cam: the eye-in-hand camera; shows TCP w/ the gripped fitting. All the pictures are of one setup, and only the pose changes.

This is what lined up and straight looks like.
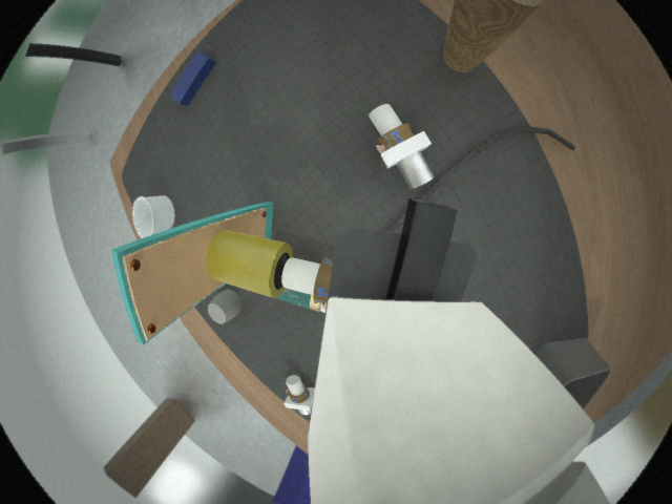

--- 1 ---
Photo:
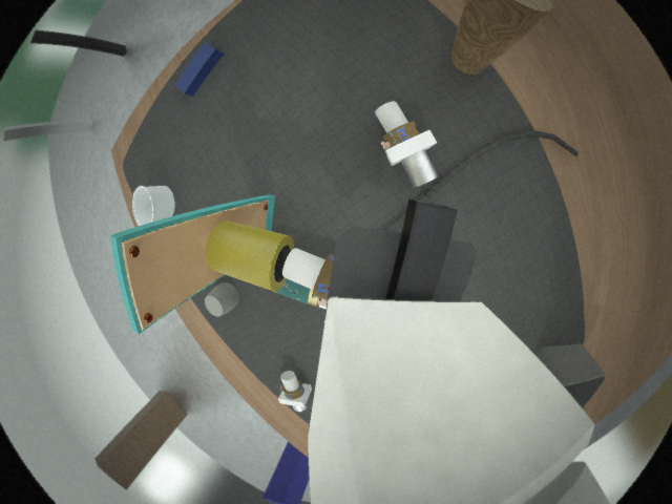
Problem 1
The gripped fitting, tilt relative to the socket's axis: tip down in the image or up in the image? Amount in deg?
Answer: Up, 7°

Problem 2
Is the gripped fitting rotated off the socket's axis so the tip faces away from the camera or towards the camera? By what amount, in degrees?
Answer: Towards, 3°

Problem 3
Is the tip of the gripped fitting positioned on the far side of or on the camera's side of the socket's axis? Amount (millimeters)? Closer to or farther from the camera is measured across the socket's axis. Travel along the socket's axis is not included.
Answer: Camera's side, 0.9 mm

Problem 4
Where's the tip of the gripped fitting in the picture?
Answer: (289, 262)

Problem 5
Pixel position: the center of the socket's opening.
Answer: (283, 263)

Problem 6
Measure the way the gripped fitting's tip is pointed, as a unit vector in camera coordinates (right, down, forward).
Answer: [-0.92, -0.37, 0.10]

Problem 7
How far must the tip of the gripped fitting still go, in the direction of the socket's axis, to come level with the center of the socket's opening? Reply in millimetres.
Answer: 4.2 mm

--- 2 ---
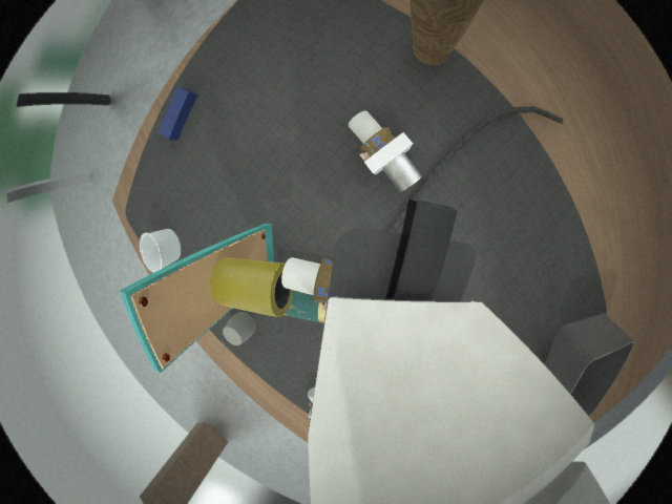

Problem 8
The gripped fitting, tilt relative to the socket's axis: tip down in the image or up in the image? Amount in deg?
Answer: Up, 7°

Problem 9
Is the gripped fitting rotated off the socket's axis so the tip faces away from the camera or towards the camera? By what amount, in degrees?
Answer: Towards, 5°

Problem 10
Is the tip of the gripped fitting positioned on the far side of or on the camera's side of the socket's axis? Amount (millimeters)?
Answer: Camera's side, 6.0 mm

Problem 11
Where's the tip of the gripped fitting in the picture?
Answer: (287, 272)

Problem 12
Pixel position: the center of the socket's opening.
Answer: (283, 290)

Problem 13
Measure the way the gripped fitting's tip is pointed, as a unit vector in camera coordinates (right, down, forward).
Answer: [-0.97, -0.20, 0.16]

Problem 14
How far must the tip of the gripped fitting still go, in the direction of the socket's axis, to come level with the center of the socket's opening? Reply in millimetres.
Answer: 4.6 mm

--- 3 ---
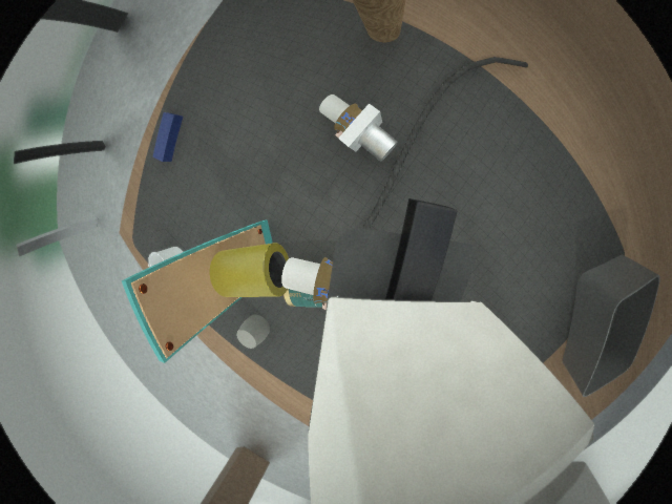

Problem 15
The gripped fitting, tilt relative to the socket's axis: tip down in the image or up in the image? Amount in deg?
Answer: Up, 17°

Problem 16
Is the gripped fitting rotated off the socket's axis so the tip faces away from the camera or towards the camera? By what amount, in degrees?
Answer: Towards, 8°

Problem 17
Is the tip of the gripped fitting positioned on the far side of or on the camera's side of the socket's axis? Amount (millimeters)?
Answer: Camera's side, 5.3 mm

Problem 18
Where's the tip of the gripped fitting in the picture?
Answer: (287, 272)

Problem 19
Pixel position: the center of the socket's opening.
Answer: (278, 269)

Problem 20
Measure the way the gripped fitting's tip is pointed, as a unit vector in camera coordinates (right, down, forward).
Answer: [-0.97, -0.20, 0.16]

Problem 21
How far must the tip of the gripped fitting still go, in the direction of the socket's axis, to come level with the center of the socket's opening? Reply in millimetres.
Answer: 9.6 mm

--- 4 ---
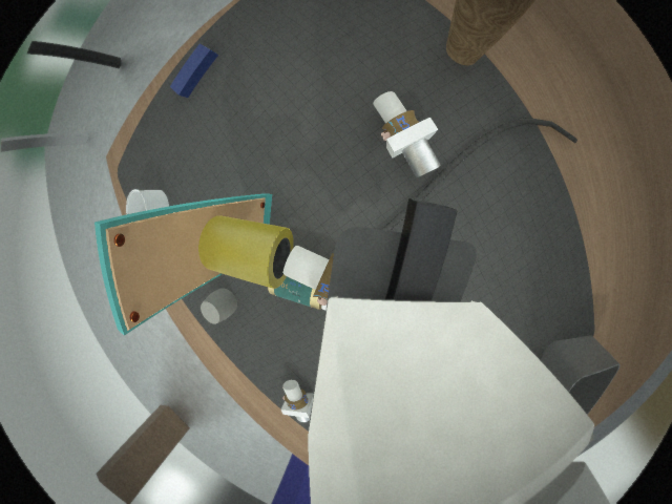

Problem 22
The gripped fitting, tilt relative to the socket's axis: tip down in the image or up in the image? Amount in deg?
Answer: Up, 12°

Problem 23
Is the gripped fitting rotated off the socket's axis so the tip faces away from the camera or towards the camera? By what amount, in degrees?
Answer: Towards, 9°

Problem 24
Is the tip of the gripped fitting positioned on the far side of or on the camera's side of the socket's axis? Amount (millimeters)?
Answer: Far side, 6.8 mm

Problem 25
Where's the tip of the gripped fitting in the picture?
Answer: (290, 259)

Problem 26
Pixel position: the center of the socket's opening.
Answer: (282, 258)

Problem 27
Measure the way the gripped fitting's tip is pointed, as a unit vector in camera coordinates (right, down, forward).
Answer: [-0.91, -0.41, 0.01]

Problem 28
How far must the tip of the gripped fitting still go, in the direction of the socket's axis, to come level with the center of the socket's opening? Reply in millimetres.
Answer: 2.5 mm

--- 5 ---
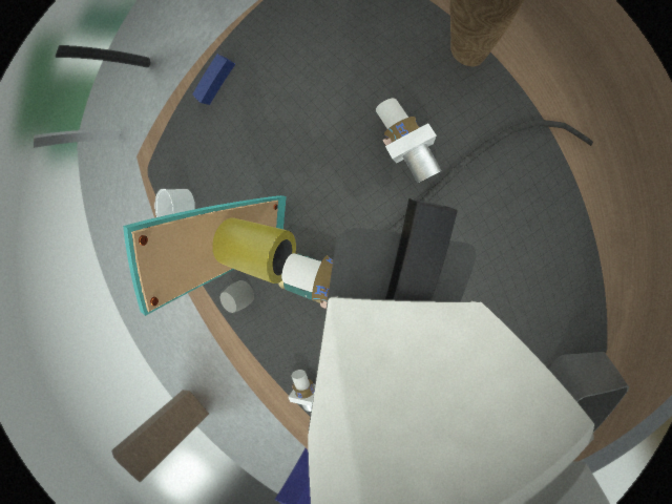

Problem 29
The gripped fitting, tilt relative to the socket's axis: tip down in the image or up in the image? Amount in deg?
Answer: Up, 1°

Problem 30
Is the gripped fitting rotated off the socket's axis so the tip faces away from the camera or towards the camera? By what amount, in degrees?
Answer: Towards, 6°

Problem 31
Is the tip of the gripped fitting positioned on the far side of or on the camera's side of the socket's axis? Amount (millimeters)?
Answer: Camera's side, 2.6 mm

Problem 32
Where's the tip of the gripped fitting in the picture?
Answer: (288, 267)

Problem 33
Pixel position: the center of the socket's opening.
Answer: (282, 257)

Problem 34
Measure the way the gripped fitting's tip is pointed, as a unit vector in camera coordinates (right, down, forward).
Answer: [-0.95, -0.27, 0.17]

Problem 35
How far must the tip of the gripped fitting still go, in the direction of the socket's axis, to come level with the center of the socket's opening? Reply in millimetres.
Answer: 7.3 mm

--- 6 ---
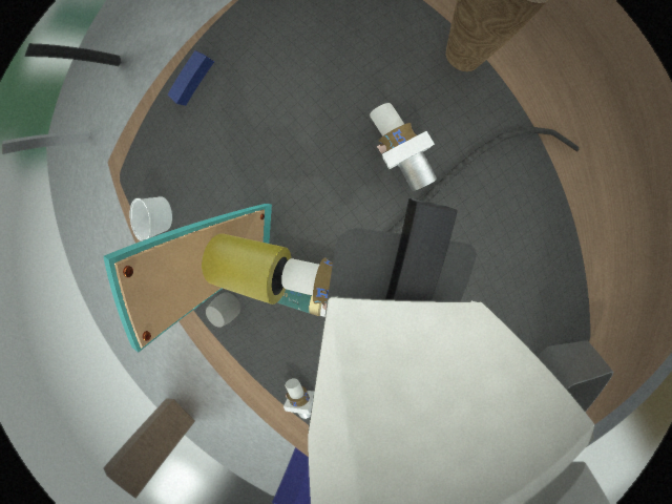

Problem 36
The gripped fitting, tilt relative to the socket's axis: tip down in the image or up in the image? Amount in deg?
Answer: Down, 1°

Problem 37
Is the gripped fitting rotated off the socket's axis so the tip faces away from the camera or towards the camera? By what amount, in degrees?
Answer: Away, 1°

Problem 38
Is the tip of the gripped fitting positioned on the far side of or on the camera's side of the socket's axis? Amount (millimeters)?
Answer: Far side, 5.4 mm

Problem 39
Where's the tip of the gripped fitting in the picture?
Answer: (288, 273)

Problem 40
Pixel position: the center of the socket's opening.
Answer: (280, 276)

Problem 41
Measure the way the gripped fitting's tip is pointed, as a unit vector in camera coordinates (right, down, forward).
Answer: [-0.97, -0.19, 0.18]

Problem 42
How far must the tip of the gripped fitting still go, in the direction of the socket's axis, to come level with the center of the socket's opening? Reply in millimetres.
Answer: 2.4 mm

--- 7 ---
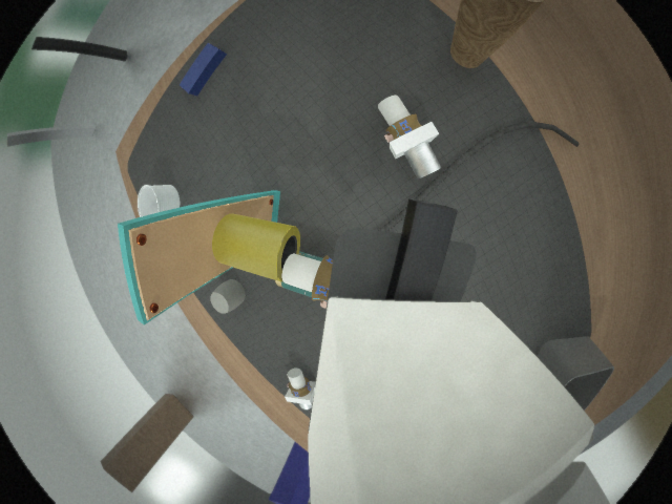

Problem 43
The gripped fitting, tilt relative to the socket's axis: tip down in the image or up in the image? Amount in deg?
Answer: Up, 3°

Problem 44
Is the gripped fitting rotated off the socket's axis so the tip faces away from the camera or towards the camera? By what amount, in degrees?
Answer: Away, 1°

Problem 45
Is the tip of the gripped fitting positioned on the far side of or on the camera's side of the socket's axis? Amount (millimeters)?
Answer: Far side, 1.7 mm

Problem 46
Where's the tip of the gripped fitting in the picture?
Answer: (288, 268)

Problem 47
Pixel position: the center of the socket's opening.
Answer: (289, 254)

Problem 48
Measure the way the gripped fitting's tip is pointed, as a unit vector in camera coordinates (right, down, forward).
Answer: [-0.95, -0.27, 0.19]

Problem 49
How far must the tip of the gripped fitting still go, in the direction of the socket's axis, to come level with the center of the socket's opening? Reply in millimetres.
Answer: 1.0 mm
